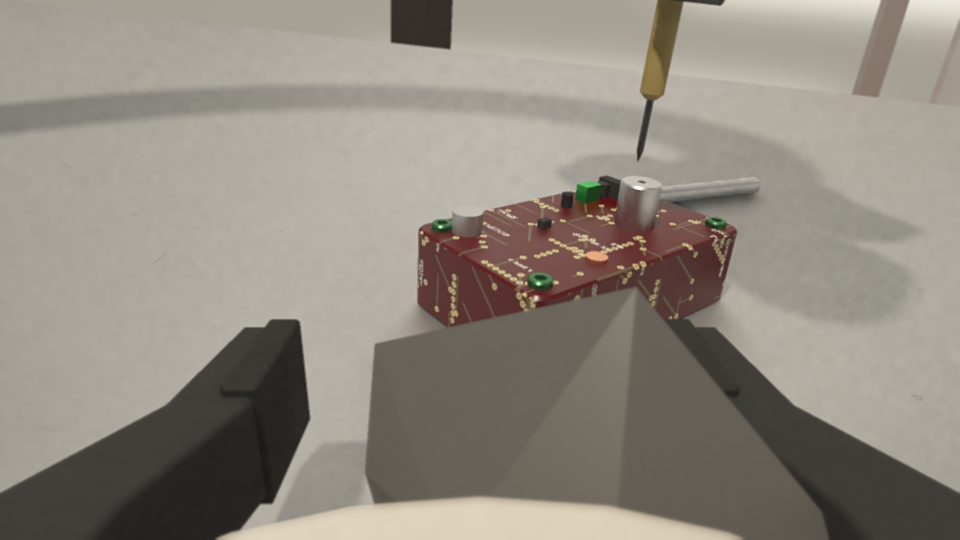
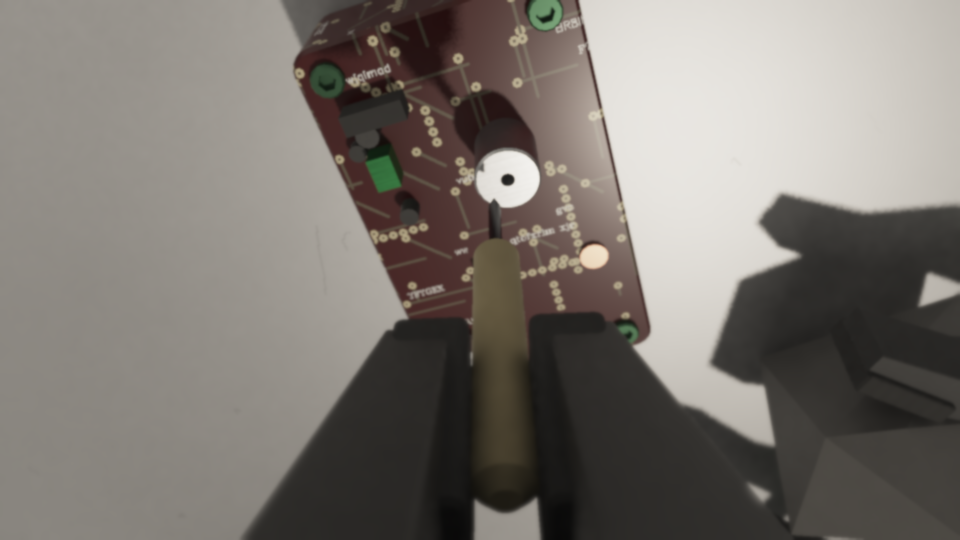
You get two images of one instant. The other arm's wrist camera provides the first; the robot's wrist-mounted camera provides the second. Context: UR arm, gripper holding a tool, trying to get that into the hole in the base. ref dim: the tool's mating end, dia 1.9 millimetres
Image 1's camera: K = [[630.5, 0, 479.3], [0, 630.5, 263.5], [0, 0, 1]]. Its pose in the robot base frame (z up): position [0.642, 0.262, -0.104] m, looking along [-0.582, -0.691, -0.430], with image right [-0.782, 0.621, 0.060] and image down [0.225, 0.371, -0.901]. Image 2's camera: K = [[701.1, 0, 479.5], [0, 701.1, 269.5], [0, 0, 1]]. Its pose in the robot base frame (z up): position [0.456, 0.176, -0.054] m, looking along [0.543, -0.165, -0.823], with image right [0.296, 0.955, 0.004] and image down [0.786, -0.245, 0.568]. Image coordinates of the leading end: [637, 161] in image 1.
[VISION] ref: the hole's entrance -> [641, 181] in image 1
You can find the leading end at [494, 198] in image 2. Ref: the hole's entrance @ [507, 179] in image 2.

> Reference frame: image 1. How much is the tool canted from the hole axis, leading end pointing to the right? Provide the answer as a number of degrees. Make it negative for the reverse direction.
-2
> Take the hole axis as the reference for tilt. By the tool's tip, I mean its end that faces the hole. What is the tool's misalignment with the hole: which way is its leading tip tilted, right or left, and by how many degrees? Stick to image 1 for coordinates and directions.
Left, 2 degrees
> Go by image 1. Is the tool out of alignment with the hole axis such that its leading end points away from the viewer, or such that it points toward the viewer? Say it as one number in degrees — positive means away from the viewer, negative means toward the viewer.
-1
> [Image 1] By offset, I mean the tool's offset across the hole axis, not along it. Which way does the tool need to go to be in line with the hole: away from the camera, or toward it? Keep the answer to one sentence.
It needs to go toward the camera.
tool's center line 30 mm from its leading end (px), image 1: [662, 41]
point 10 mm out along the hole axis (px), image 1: [648, 144]
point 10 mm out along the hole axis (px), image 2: [510, 211]
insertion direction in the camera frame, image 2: [0.00, -0.57, 0.82]
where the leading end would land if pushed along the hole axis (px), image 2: [493, 183]
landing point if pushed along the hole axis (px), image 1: [634, 179]
